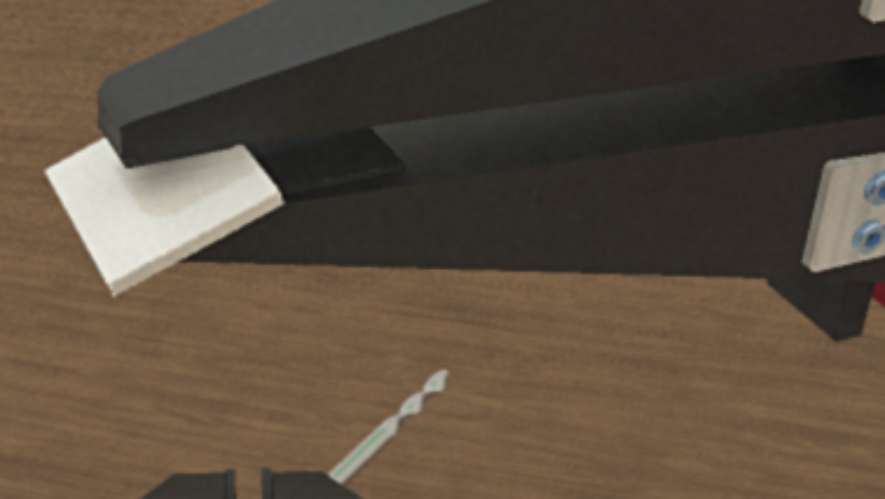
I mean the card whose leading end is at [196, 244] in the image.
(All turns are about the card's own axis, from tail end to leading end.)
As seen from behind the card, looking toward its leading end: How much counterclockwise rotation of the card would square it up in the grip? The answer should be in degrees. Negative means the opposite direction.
19
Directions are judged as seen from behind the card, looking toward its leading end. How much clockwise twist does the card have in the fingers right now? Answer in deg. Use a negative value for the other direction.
19
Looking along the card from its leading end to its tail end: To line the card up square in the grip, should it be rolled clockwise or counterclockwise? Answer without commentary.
Clockwise
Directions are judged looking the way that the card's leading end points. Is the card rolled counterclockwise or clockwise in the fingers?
Clockwise
